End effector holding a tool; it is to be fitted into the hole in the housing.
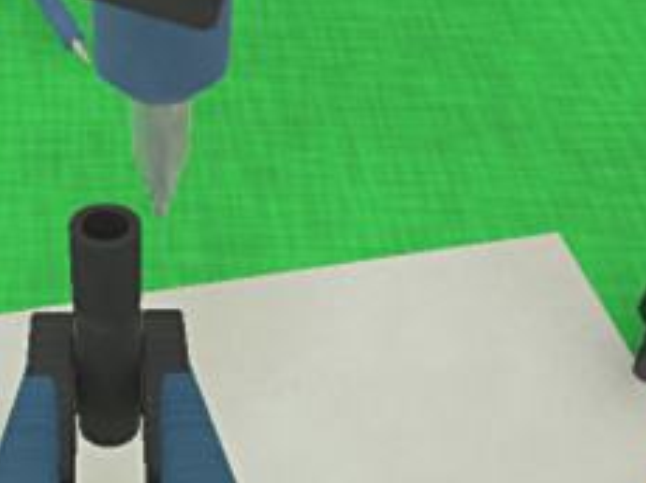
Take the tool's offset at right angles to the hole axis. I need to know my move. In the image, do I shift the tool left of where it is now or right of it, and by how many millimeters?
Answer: Left of it, 5.3 mm
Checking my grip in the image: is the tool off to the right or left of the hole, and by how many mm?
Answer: Right, 5.3 mm
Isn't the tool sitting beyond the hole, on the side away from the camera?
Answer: No
